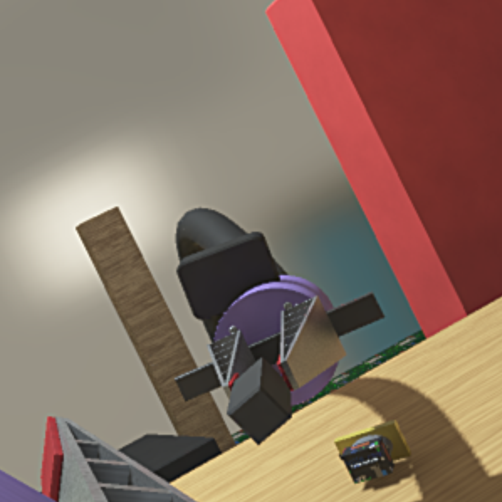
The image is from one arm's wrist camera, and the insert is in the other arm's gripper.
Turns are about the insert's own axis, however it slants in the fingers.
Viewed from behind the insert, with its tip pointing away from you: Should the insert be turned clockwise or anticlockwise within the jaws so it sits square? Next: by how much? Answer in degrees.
18.2 degrees anticlockwise
